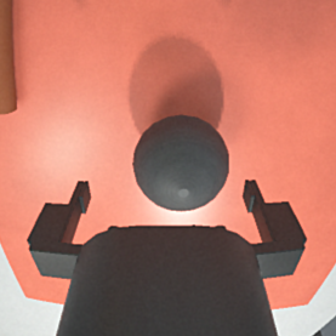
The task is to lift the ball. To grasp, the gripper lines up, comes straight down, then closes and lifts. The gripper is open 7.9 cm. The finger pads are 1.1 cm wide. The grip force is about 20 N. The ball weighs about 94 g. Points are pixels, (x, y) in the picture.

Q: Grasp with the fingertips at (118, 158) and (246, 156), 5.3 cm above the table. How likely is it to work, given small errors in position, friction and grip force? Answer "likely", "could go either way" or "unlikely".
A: unlikely
